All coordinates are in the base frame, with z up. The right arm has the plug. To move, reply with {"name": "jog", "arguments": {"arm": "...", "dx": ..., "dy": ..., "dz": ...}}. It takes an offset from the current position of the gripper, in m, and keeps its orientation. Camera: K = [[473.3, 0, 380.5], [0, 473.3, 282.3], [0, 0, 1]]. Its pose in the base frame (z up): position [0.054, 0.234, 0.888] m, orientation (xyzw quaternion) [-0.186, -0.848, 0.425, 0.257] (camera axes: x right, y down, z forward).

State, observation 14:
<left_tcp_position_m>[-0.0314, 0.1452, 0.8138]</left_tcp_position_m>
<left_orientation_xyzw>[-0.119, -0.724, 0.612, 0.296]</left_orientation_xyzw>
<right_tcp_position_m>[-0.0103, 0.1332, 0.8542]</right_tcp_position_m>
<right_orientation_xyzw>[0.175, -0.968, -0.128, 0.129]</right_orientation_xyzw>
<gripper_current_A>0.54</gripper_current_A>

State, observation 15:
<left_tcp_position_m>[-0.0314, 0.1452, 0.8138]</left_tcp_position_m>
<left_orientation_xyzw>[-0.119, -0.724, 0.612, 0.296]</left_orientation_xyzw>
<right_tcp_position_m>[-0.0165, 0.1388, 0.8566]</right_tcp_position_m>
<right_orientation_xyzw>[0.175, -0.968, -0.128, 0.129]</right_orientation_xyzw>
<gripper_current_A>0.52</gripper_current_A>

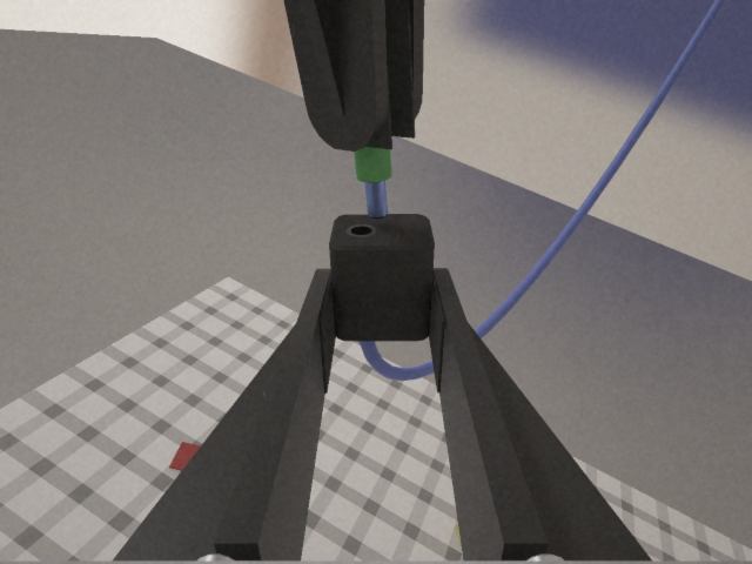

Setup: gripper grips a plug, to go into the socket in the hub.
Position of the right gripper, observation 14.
[-0.0103, 0.1332, 0.8542]
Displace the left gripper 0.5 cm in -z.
{"name": "jog", "arguments": {"arm": "left", "dx": 0.0000, "dy": 0.0000, "dz": -0.0050}}
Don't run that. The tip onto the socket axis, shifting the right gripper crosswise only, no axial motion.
{"name": "jog", "arguments": {"arm": "right", "dx": 0.0055, "dy": 0.0006, "dz": -0.0012}}
